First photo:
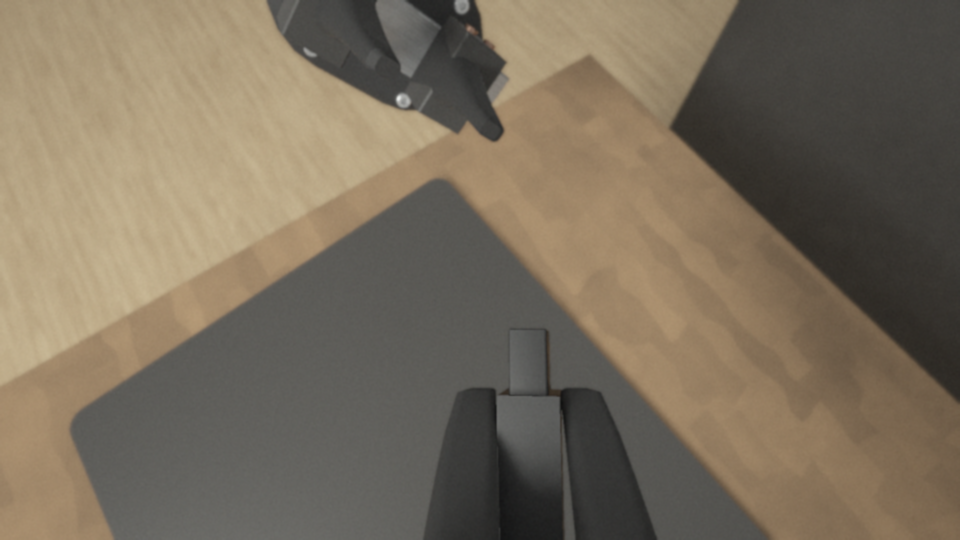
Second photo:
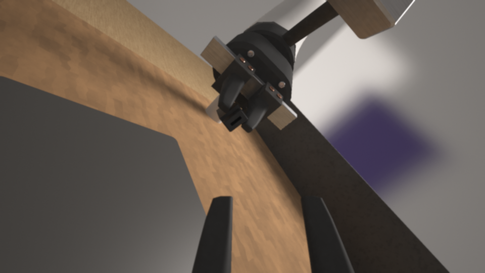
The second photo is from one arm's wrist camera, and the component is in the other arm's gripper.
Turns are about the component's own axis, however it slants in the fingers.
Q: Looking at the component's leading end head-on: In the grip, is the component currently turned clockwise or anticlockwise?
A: clockwise

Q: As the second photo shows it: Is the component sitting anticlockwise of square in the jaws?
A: no
